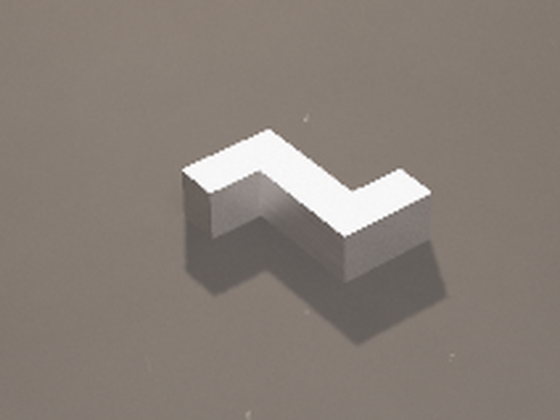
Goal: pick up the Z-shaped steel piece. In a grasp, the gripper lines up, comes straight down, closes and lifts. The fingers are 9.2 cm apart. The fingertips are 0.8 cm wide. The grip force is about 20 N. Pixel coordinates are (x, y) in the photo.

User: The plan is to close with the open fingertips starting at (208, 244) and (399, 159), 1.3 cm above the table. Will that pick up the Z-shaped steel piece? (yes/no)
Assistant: yes
